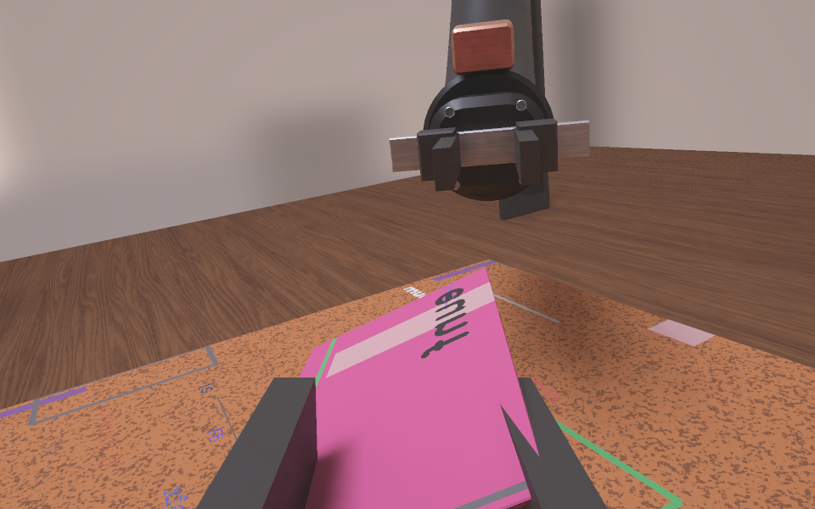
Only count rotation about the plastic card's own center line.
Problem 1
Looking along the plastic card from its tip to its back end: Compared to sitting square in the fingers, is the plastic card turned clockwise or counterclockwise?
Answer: Clockwise
